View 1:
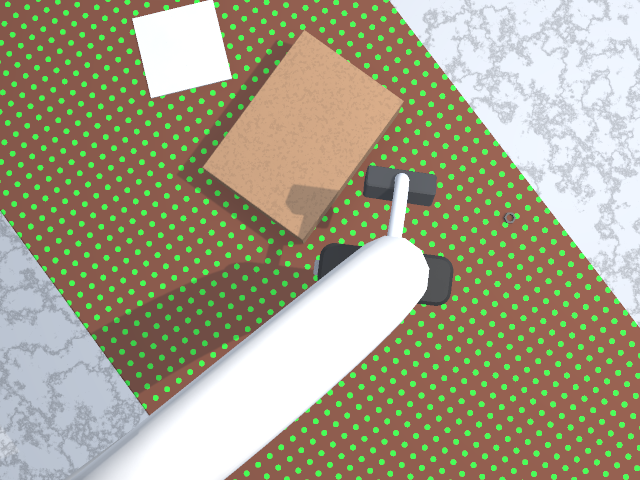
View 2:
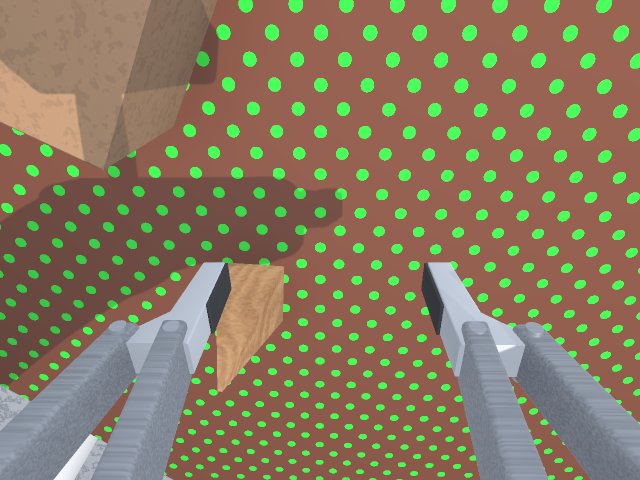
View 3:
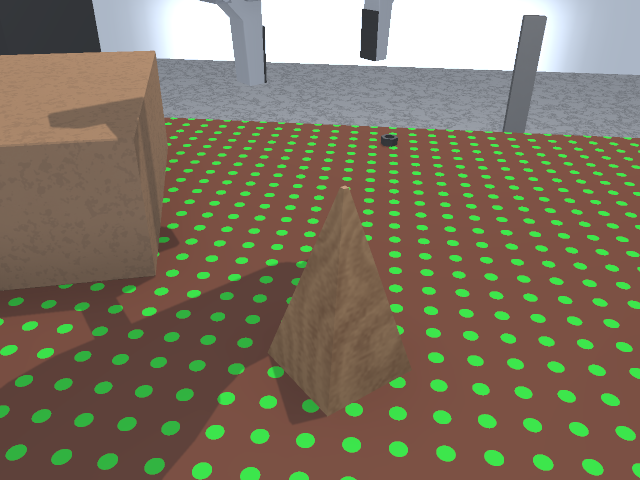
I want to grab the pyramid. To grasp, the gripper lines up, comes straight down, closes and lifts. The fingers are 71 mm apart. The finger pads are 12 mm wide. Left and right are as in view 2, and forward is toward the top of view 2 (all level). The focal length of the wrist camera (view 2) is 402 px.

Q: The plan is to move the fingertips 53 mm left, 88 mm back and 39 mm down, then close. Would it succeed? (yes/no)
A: yes

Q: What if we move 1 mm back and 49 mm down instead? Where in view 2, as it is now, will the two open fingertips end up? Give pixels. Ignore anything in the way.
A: [253, 222] and [402, 221]

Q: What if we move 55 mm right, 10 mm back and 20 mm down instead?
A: [372, 271] and [544, 271]

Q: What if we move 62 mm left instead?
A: [65, 274] and [253, 274]

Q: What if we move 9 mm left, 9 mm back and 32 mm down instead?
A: [227, 253] and [385, 253]
